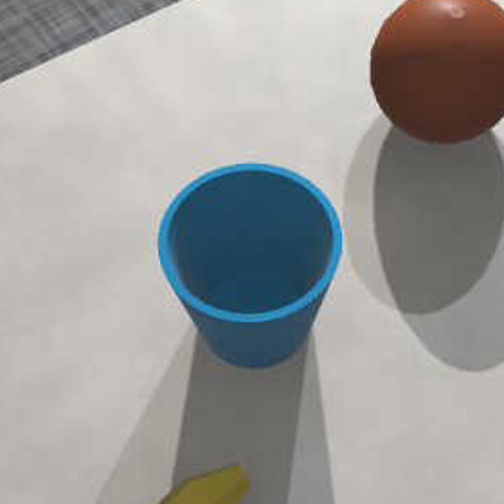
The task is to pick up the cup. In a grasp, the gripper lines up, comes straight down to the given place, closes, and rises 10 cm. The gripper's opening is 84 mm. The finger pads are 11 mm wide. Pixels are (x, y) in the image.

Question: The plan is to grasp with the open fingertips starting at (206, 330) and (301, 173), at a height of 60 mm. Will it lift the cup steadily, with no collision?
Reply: Yes.
